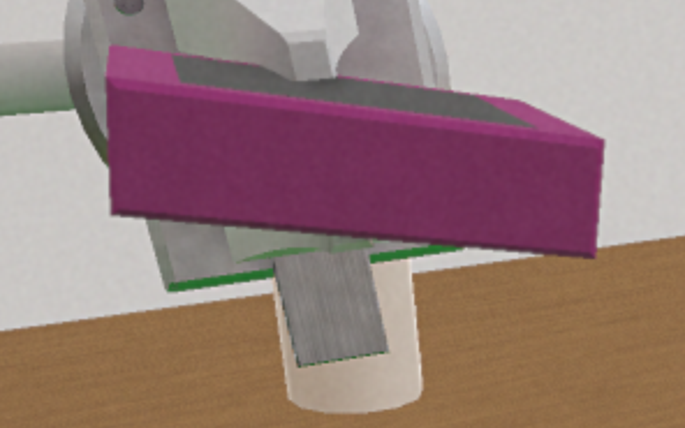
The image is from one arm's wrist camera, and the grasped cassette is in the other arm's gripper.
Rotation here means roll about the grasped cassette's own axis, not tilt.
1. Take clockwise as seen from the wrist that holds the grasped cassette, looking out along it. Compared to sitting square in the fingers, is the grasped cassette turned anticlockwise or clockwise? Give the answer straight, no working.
anticlockwise
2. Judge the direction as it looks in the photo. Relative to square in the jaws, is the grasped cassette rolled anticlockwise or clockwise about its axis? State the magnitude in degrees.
clockwise, 13.5°
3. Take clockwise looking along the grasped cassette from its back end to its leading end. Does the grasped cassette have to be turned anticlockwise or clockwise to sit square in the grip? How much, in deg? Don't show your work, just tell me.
clockwise, 13.5°
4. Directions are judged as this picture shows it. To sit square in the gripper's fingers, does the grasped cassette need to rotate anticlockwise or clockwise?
anticlockwise
